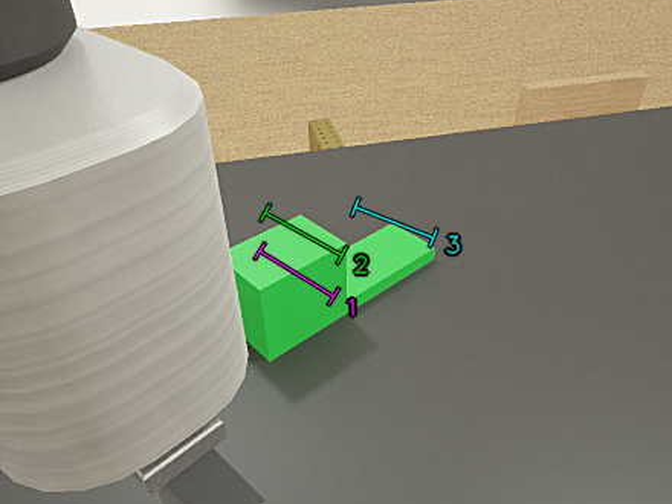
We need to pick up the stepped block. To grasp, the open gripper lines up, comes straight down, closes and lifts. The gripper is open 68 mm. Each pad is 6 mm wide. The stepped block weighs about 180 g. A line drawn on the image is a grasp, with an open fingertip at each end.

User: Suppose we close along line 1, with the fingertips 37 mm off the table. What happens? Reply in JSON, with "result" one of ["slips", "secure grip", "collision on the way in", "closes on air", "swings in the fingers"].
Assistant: {"result": "secure grip"}
